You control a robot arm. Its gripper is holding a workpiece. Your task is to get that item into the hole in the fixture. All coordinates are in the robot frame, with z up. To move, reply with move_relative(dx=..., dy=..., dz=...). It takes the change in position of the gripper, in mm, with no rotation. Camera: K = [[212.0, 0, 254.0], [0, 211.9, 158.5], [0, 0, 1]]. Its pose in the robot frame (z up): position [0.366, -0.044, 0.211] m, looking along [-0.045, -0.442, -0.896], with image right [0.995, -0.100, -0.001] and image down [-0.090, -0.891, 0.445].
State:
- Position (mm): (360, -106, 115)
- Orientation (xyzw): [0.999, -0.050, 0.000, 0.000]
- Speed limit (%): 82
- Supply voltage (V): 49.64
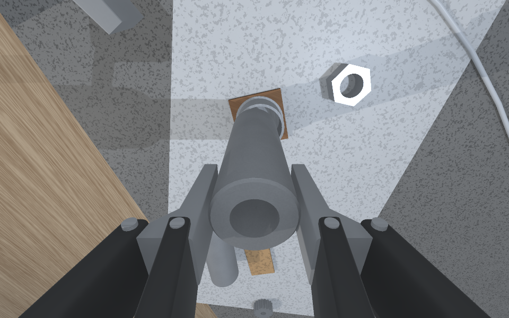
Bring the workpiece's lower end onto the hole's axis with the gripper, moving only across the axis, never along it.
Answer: move_relative(dx=5, dy=1, dz=0)
